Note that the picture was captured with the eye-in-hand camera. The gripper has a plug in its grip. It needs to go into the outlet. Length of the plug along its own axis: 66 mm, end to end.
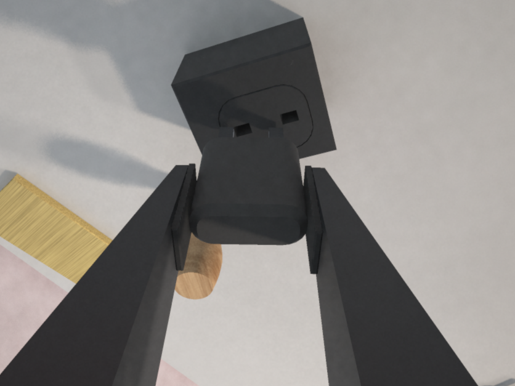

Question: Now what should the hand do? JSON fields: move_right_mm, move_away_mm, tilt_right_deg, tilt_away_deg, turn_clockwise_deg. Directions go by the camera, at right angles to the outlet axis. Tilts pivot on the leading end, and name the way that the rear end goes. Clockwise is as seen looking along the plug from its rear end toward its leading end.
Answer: {"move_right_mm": 6.5, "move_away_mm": -2.4, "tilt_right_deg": 0, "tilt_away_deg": -1, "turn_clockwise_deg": -18}
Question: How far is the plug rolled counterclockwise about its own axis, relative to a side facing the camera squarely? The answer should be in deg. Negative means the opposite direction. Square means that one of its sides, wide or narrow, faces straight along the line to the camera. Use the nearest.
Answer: 1
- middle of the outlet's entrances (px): (265, 123)
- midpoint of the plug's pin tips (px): (251, 130)
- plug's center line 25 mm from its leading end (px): (250, 161)
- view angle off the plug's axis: 30°
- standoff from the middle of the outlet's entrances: 2.3 mm
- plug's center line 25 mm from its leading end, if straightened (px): (250, 160)
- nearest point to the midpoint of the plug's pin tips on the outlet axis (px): (265, 126)
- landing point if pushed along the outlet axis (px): (251, 128)
